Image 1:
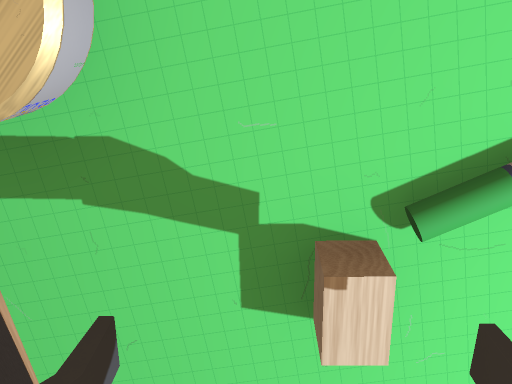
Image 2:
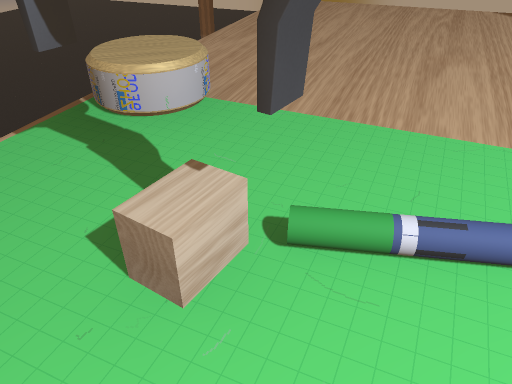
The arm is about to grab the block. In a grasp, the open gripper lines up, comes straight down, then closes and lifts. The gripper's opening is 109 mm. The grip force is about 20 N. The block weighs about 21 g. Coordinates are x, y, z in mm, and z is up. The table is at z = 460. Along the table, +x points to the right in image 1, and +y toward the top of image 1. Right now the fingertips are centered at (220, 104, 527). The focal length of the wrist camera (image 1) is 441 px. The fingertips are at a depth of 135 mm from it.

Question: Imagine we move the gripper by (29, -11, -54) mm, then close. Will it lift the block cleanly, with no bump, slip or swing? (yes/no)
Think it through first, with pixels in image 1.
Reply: Open fingertips: (226, 284) and (482, 289)
Their height above the table: 13 mm
Way in: clear.
The fingers overlap it by 19 mm from their tips.
Width at the pads: 26 mm
Once gripped, the pads press on it head-on.
Weight: about 21 g
Center of mass: (350, 300), 5 mm horizontally from the middle of where it's gripped
The pads can hold that.
Answer: yes
